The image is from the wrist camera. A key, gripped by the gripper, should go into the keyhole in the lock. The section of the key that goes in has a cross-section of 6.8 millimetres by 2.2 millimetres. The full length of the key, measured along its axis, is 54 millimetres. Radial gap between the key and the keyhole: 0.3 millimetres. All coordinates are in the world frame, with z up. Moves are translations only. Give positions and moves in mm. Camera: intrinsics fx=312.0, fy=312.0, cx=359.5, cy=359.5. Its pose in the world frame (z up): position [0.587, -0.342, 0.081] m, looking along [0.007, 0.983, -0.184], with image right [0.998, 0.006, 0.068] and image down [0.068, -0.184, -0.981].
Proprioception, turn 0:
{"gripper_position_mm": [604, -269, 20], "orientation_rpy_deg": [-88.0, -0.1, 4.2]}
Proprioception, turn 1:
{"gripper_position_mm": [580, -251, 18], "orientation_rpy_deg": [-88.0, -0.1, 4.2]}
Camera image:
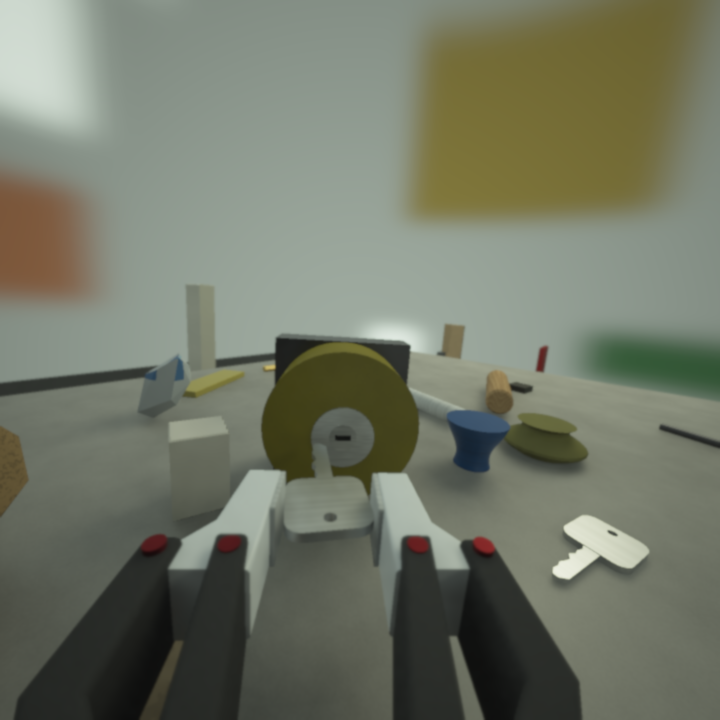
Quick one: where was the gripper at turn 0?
[604, -269, 20]
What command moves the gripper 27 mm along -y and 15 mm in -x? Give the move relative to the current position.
[-15, -27, 0]
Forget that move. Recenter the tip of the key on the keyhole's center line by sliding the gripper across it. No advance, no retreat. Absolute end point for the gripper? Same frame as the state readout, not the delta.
[591, -250, 19]
